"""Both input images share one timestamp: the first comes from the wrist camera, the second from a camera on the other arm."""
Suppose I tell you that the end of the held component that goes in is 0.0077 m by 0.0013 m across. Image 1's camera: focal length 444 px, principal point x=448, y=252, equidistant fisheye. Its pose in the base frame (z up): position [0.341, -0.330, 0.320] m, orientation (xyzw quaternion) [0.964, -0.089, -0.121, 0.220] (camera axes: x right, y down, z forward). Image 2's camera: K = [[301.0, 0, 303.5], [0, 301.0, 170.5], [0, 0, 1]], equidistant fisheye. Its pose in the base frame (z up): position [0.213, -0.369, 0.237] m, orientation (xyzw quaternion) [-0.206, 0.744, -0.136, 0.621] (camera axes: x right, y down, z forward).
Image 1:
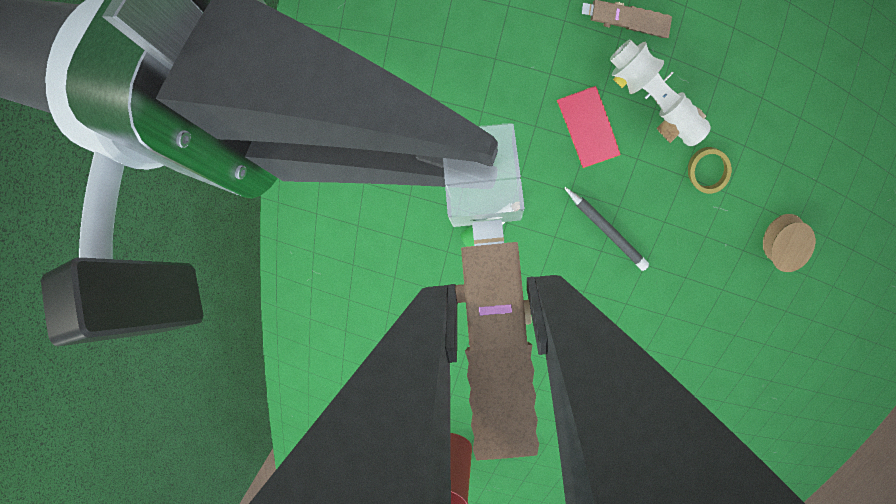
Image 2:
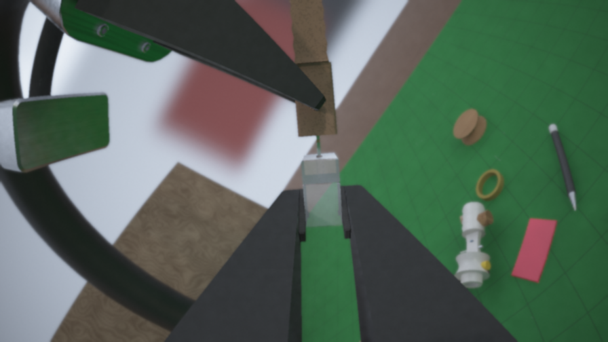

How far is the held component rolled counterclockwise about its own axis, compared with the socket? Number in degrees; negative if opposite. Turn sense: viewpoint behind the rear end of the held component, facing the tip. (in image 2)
0
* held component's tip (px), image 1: x=487, y=221
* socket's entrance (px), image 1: x=486, y=219
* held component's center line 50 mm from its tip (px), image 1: x=503, y=412
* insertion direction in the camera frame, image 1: [-0.08, -0.99, 0.14]
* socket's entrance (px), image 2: x=319, y=156
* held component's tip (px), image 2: x=319, y=154
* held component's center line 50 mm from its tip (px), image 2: x=308, y=21
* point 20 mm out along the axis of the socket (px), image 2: x=315, y=101
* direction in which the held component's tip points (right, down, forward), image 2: [0.08, 0.99, 0.15]
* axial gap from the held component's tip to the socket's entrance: 0.6 mm
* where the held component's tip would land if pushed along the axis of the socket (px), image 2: x=319, y=156
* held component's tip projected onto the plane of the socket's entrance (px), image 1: x=486, y=219
